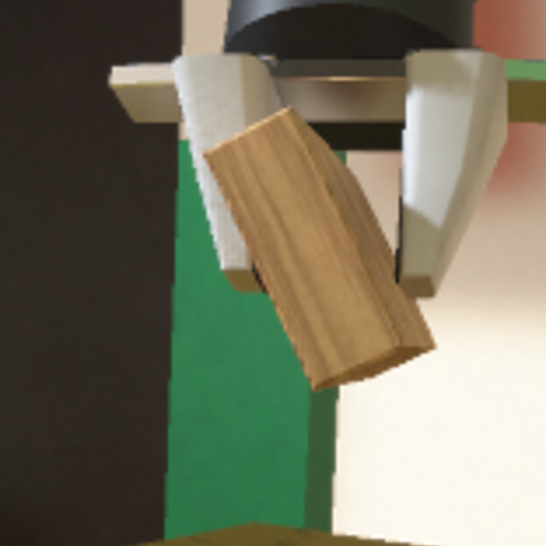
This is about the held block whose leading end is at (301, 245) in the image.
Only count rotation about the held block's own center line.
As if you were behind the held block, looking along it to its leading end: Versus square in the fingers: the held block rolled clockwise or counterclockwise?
clockwise

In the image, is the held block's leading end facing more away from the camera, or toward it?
toward

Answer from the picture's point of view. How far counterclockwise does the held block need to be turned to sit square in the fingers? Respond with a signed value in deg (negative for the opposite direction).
-28

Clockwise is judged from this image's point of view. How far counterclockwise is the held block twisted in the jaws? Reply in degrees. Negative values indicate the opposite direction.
28
